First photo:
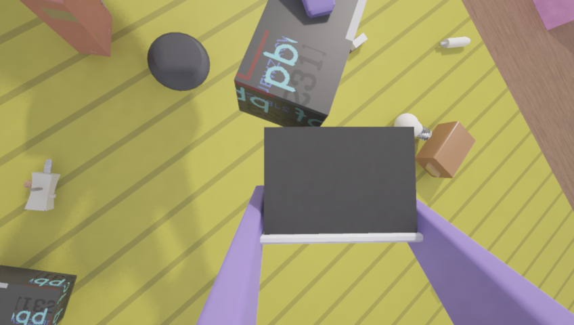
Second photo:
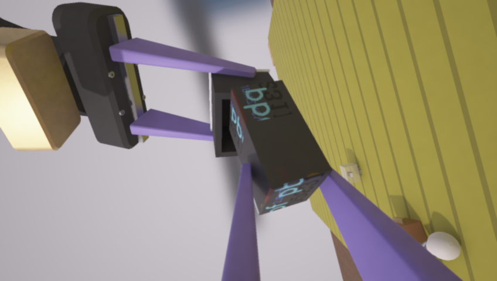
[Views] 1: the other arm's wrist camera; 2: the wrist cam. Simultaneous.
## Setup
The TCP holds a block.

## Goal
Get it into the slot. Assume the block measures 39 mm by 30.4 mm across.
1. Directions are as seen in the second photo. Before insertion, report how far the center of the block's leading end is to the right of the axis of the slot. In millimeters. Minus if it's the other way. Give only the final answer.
9
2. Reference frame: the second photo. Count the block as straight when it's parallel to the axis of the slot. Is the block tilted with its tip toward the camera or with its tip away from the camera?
It's tilted 22° with its tip toward the camera.
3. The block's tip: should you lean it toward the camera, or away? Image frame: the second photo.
away
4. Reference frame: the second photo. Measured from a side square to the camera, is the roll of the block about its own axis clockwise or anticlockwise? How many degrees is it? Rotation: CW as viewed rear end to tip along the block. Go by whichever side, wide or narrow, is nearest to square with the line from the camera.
21 degrees clockwise
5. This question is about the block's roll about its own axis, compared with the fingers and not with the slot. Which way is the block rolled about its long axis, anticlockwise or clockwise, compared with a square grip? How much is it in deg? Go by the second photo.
6 degrees clockwise
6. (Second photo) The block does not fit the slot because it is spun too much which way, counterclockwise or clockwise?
counterclockwise
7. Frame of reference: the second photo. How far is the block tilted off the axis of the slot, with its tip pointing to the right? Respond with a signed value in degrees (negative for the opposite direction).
-1
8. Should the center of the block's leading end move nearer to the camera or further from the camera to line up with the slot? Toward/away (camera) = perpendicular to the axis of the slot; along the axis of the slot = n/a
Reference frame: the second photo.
further
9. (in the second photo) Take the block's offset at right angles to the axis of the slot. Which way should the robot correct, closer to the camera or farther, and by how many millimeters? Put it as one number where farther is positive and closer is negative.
+20 mm
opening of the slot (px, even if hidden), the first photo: (328, 135)
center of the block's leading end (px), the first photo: (278, 113)
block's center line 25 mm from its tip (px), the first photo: (296, 65)
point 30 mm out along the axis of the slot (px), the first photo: (327, 68)
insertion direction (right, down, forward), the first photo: [0.01, 1.00, -0.05]
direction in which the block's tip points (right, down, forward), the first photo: [-0.32, 0.92, -0.22]
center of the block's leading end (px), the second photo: (253, 106)
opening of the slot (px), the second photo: (246, 126)
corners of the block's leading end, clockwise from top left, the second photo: (232, 87), (280, 80), (269, 120), (230, 128)
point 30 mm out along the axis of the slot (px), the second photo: (255, 153)
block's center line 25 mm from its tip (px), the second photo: (266, 137)
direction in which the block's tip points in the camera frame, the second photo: [-0.31, -0.81, 0.50]
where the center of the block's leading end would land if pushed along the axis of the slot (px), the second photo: (250, 98)
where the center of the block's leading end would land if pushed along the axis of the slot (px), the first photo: (278, 136)
